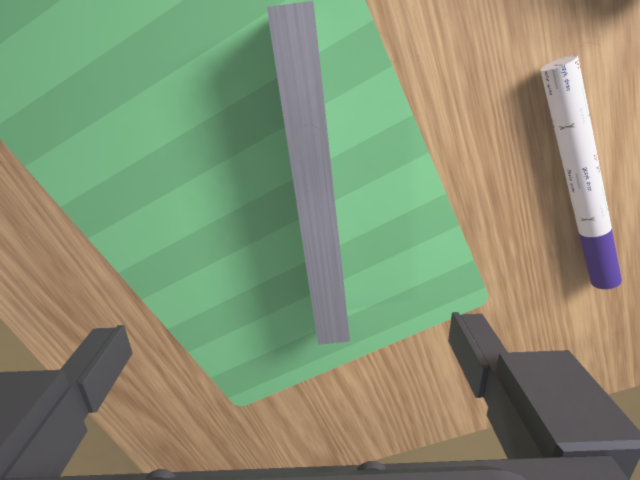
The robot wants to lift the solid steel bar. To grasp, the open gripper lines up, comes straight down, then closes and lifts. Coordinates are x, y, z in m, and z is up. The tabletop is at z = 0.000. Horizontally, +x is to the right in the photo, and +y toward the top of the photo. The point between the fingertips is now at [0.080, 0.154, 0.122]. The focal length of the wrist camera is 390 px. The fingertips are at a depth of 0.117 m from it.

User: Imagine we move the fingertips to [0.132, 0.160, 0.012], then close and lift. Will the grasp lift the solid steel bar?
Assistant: No

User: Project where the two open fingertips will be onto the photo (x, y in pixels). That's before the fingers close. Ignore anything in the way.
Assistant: [307, 198] and [481, 192]

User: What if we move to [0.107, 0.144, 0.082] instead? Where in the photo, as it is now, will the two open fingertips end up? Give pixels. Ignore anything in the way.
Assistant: [244, 292] and [480, 283]

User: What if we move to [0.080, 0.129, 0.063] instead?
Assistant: [195, 298] and [401, 290]
